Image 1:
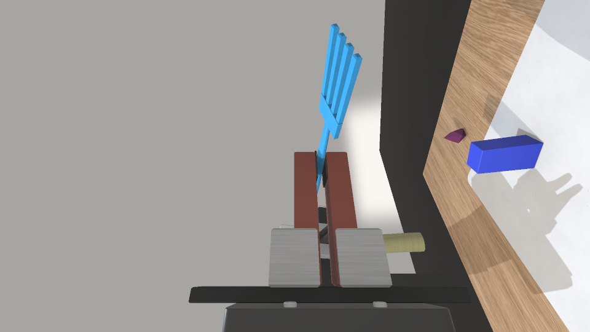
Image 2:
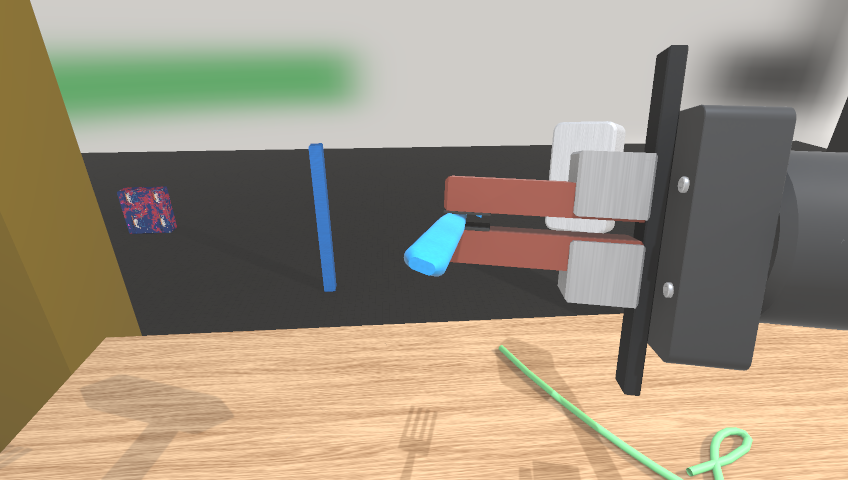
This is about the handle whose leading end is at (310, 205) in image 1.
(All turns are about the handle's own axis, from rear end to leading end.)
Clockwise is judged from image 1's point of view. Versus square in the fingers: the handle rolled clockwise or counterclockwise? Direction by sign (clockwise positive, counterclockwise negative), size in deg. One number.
-17.6

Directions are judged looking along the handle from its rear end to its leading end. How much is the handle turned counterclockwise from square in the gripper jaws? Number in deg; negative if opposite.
17.6

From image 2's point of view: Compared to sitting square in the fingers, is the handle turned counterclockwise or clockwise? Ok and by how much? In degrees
Clockwise, 17.6 degrees

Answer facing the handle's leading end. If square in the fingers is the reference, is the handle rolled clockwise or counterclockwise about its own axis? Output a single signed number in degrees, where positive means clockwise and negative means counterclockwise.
17.6
